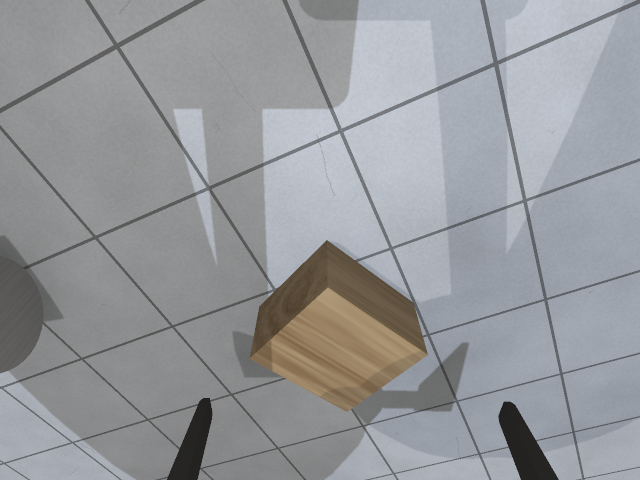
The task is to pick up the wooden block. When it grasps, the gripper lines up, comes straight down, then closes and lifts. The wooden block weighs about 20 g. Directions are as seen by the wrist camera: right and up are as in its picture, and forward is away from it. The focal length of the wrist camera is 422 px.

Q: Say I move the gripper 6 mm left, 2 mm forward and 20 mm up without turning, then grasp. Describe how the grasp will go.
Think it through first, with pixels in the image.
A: Open fingertips: (193, 338) and (477, 342)
Their height above the table: 17 mm
Way in: clear.
The fingers overlap it by 7 mm from their tips.
Width at the pads: 52 mm
Once gripped, the pads press on it head-on.
Weight: about 20 g
Center of mass: (337, 328), 1 mm horizontally from the middle of where it's gripped
The pads can hold that.
Answer: It's held firmly, and lifts cleanly.

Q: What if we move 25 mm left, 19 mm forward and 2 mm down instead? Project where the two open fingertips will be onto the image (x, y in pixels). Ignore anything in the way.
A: (154, 389) and (408, 392)

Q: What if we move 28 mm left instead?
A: (119, 405) and (409, 408)

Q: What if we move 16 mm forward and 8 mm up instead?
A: (223, 364) and (480, 367)
